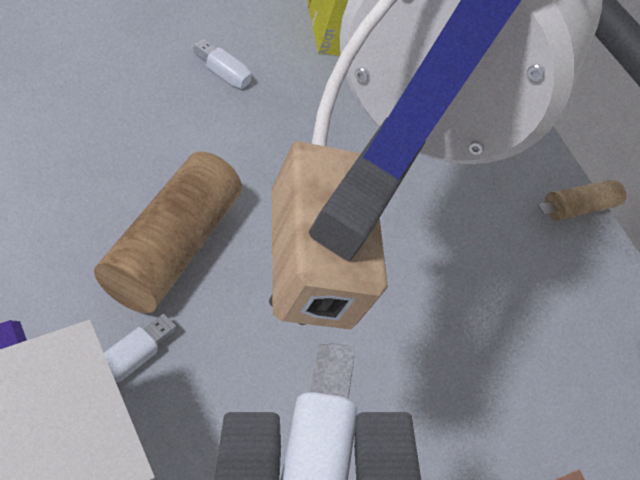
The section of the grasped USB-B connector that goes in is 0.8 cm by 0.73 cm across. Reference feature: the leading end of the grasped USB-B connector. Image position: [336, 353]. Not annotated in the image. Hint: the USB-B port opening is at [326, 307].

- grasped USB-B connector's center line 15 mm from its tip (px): [324, 422]
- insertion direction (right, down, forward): [-0.04, -0.83, 0.56]
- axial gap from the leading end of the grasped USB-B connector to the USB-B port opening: 0.0130 m
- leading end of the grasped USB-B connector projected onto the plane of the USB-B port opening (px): [333, 297]

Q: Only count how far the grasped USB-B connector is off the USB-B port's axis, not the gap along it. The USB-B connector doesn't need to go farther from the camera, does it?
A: Yes, it does.

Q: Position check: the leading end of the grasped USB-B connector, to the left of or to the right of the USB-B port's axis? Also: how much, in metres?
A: 0.0016 m right

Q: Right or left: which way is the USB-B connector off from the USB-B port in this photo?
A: It's off to the right.

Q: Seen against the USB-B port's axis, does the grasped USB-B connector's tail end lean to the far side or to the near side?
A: near side

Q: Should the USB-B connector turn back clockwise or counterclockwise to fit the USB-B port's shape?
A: clockwise

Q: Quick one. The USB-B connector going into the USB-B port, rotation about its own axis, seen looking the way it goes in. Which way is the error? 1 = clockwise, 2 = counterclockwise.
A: 2
